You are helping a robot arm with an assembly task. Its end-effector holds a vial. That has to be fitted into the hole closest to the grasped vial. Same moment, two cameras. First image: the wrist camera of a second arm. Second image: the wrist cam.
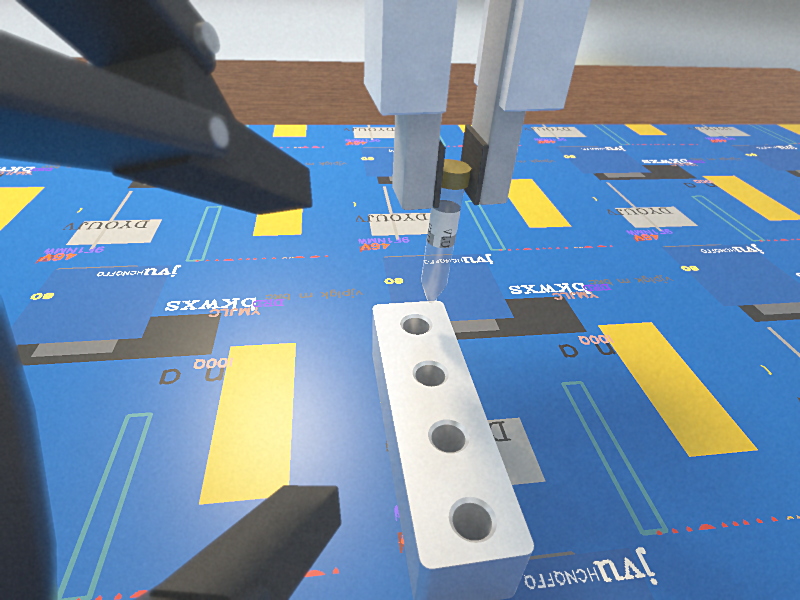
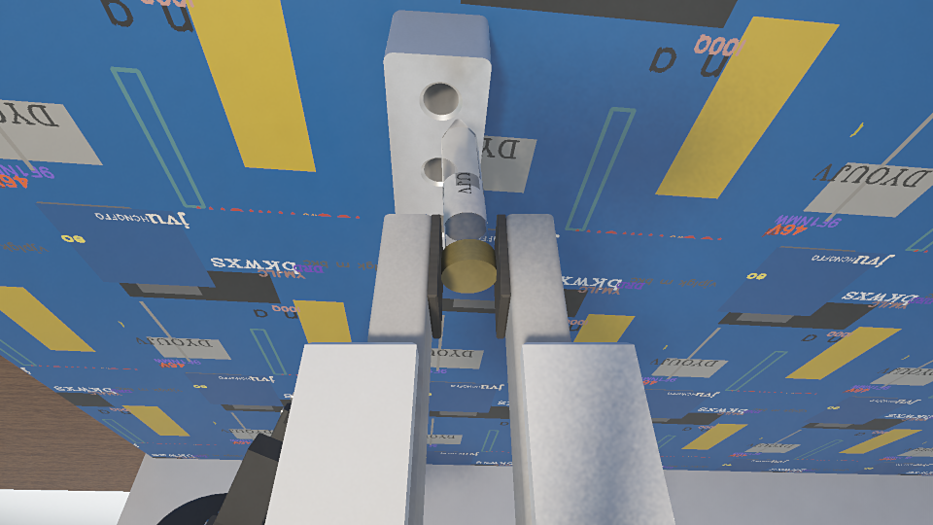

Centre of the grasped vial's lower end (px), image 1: (430, 301)
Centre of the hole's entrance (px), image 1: (416, 324)
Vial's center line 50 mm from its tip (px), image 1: (446, 207)
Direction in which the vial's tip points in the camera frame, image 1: [-0.09, 0.80, 0.59]
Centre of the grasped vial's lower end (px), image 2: (457, 122)
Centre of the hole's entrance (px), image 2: (440, 101)
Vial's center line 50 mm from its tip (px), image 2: (465, 225)
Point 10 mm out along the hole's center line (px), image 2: (440, 117)
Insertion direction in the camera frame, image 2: [0.00, -0.78, 0.62]
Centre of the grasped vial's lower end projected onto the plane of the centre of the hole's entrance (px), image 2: (458, 101)
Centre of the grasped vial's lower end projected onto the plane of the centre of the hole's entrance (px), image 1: (428, 322)
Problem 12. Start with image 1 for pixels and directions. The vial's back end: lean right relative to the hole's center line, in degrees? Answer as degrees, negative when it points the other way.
3
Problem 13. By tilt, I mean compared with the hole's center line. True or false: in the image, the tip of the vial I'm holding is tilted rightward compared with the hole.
False
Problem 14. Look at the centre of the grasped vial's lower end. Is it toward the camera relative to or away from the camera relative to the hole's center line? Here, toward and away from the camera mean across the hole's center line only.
Away
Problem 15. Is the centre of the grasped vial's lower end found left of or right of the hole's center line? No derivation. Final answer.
Right
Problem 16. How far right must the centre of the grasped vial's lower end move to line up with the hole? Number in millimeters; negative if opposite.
-6.1
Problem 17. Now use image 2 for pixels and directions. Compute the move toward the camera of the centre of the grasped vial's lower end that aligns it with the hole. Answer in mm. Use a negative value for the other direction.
-0.6
